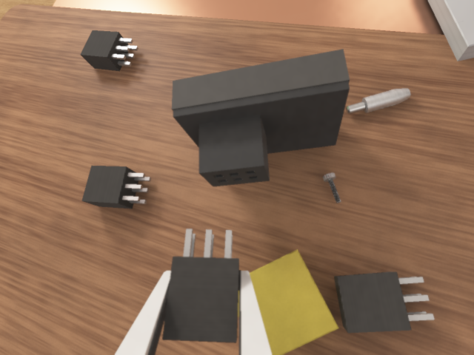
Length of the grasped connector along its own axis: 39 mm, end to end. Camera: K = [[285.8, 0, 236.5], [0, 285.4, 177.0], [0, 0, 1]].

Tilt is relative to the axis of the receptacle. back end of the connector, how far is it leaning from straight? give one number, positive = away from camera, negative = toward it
-6°

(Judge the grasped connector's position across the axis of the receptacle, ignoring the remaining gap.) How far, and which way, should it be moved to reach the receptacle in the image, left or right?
12.4 mm right

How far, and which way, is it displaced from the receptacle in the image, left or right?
12.4 mm left

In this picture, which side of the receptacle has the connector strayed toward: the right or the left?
It has strayed toward the left.

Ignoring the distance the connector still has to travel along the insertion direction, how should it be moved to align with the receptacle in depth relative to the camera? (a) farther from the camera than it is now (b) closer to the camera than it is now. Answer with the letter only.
a

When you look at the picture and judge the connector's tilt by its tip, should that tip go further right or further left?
The tip should go further left.
